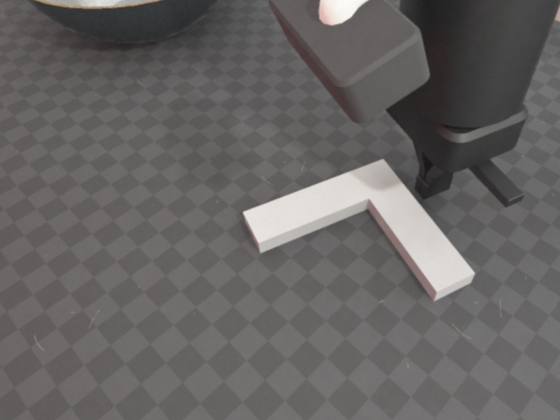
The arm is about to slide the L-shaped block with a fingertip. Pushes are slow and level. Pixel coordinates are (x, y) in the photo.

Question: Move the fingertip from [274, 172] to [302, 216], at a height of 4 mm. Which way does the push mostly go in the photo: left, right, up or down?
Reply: down

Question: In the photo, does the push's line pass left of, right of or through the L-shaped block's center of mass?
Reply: Left of it

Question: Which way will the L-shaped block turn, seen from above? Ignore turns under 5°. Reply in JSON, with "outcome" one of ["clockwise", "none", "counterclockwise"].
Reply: {"outcome": "counterclockwise"}
